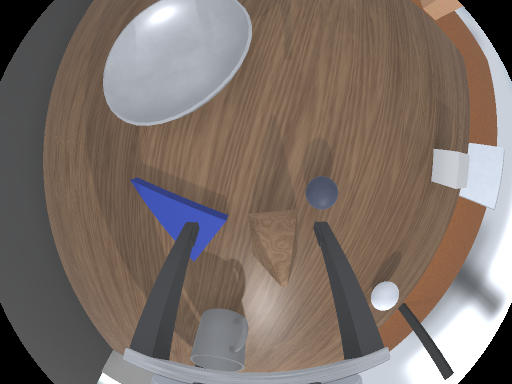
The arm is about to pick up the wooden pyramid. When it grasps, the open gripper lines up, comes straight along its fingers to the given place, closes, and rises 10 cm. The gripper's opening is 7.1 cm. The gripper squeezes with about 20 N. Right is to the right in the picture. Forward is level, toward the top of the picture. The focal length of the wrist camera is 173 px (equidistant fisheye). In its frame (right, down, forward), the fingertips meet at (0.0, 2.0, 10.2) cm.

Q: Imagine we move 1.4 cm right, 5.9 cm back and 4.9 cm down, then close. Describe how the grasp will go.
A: It's held firmly, and lifts cleanly.

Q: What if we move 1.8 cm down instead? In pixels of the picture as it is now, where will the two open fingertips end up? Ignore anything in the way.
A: (206, 214) and (306, 214)

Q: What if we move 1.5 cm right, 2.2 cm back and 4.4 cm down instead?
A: (233, 226) and (312, 225)

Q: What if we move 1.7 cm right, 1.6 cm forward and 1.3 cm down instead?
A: (228, 194) and (333, 194)

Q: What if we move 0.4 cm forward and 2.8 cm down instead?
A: (209, 204) and (303, 203)

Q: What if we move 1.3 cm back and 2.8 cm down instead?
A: (211, 224) and (301, 224)

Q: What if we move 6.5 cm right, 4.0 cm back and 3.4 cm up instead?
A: (308, 311) and (398, 287)

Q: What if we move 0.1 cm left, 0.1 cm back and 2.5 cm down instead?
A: (207, 212) and (302, 211)

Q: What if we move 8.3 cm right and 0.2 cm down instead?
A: (330, 222) and (403, 216)
